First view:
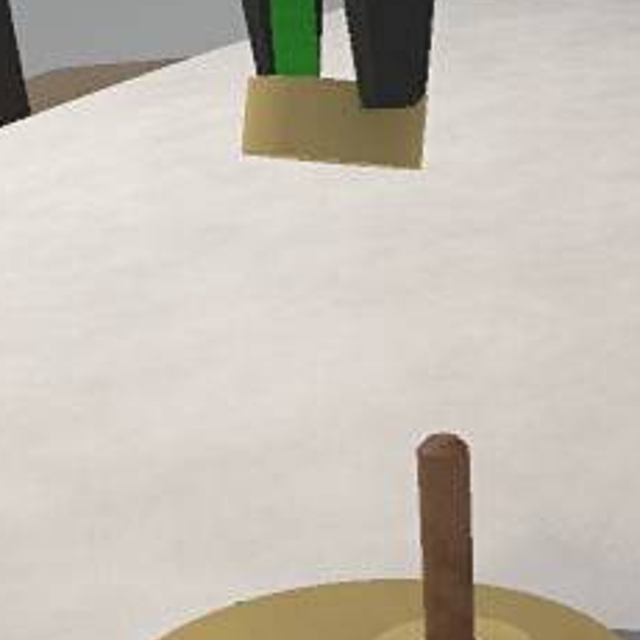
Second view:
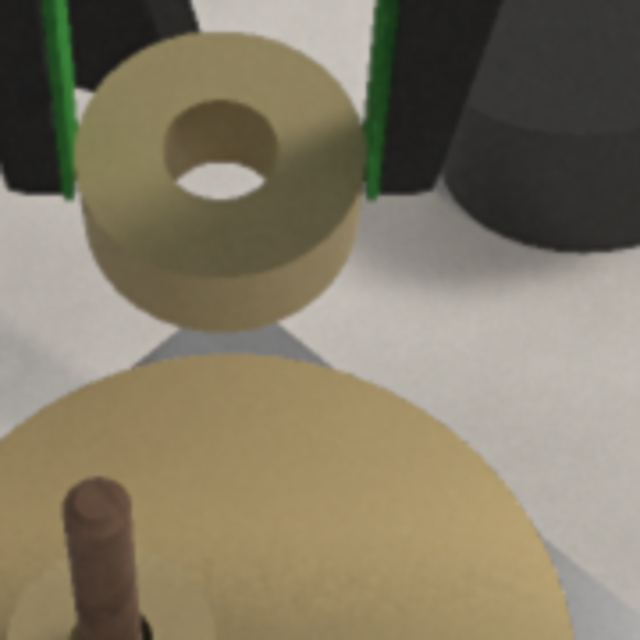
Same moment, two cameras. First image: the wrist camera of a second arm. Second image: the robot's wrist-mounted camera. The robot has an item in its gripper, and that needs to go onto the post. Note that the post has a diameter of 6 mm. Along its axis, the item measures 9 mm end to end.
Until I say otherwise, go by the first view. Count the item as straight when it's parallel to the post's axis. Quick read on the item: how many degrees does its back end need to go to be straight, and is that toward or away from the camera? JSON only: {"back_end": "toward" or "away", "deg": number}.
{"back_end": "toward", "deg": 4}

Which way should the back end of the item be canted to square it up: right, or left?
It should be canted left.

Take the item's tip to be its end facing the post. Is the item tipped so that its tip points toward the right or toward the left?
Its tip points toward the left.

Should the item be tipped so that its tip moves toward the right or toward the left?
Its tip should move toward the right.

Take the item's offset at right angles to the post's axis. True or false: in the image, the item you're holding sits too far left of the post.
True

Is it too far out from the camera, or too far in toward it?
Too far out from the camera, 6.5 mm.

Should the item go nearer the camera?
Yes

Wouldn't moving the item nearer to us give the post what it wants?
Yes
